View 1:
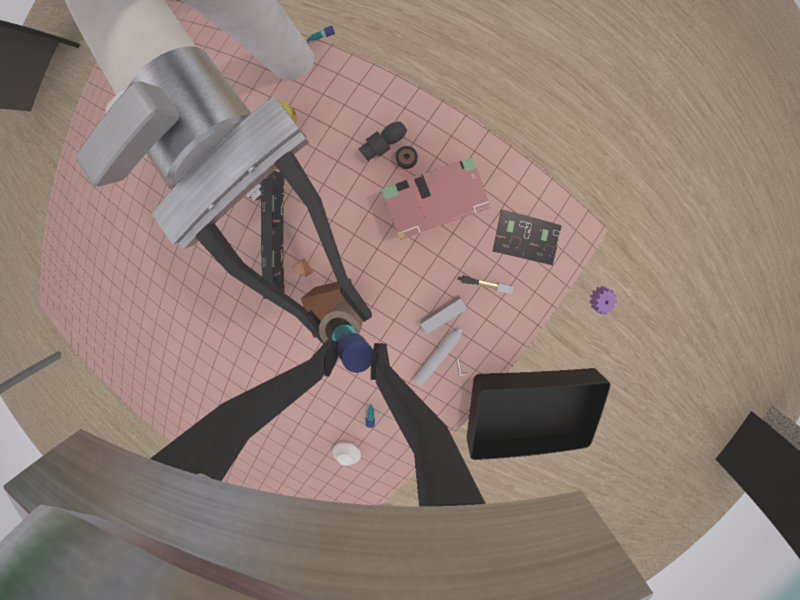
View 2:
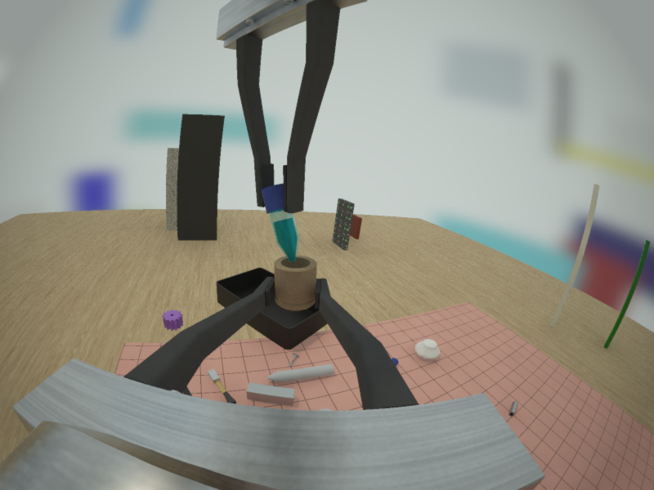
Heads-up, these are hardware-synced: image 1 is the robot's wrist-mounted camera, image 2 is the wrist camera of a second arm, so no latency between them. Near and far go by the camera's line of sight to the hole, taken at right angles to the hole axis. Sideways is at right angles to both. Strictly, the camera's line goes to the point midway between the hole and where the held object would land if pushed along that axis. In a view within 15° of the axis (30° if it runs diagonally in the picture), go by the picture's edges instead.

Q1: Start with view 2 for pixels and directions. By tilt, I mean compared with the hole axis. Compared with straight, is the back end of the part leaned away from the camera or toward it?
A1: Away from the camera
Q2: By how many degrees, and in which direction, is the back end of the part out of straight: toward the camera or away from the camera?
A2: 14.5°, away from the camera
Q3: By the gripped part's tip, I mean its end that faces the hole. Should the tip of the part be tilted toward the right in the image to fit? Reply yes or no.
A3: no
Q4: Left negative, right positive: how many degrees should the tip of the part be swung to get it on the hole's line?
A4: -15.0°
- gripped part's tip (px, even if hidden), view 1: (339, 329)
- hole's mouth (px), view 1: (338, 331)
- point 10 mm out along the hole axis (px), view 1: (336, 336)
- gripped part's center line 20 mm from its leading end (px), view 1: (347, 340)
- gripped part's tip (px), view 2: (293, 261)
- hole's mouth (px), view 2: (295, 262)
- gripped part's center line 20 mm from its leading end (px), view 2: (284, 228)
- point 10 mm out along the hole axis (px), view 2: (295, 246)
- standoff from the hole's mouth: 1 mm
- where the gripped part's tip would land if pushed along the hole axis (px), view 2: (293, 262)
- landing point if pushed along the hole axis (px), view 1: (340, 329)
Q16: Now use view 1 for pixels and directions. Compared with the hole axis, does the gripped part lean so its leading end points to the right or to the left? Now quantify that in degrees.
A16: left, 18.4°
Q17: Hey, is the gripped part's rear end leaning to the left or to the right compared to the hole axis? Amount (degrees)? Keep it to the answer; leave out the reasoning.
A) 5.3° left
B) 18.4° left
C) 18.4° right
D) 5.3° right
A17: C
